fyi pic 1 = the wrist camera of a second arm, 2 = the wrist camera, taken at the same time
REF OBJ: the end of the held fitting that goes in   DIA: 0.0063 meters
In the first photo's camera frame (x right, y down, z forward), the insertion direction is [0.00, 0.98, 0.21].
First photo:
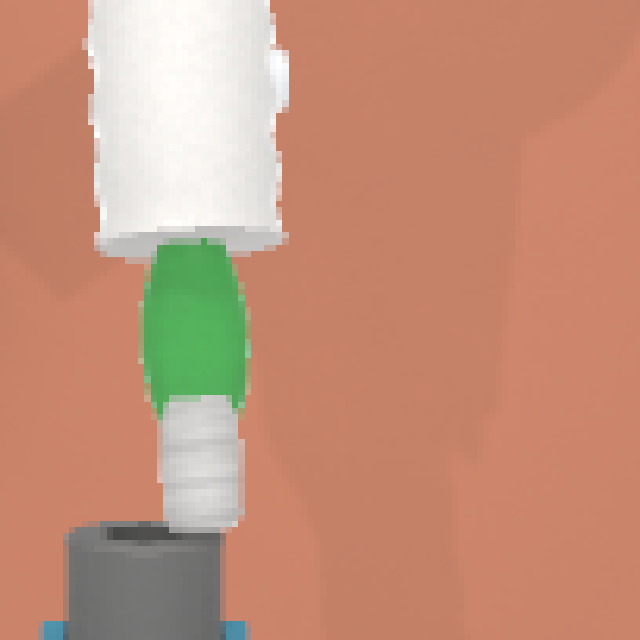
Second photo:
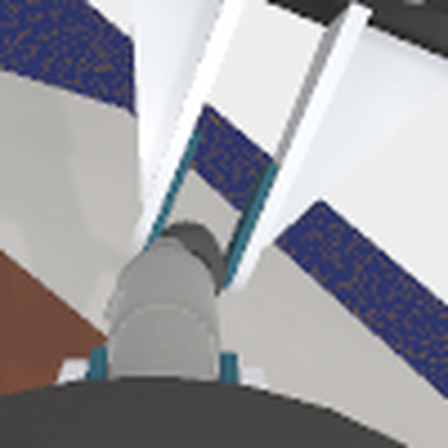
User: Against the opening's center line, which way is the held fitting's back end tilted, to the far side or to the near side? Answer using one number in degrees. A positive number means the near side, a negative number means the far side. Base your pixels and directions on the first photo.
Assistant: -9
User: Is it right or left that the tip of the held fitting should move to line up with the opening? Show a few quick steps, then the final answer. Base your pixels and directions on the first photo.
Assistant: Tip at (203, 529), opening at (144, 533)
Gap along the axis ≈ 0.6 mm
Pushed straight in, it lands at (203, 536)
Its miss has a component of 59.5 px right
Scale that way ≈ 12.58 px/mm
Offset = 59.5 / 12.58 = 4.7 mm
=> Left
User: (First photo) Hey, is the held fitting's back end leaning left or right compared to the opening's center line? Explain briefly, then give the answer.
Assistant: Tip at (203, 529)
30 mm back along its center line: (185, 144)
If it were straight, that would be at (207, 134)
The difference has a component of 20.5 px left
At about 13.11 px/mm, that's 20.5 / 13.11 = 1.6 mm
Its back end leans asin(1.6 / 30) = 3° that way, so its tip points right
=> Left
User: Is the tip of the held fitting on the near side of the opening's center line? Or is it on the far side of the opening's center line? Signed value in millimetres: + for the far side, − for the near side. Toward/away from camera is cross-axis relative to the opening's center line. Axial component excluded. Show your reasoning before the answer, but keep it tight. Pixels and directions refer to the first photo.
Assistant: Tip at (203, 529), opening at (144, 533)
Gap along the axis ≈ 0.6 mm
Pushed straight in, it lands at (203, 536)
Its miss has a component of 3.2 px to the near side
Scale that way ≈ 2.35 px/mm
Offset = 3.2 / 2.35 = 1.4 mm
=> -1.4
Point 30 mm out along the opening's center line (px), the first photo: (144, 143)
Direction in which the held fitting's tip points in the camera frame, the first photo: [0.05, 1.00, 0.05]
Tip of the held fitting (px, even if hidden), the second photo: (166, 252)
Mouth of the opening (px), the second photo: (189, 270)
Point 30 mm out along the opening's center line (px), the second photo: (195, 299)
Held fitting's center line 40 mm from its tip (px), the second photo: (164, 338)
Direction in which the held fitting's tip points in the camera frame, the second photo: [0.04, -0.33, 0.94]
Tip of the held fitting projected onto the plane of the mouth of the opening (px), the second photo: (166, 252)
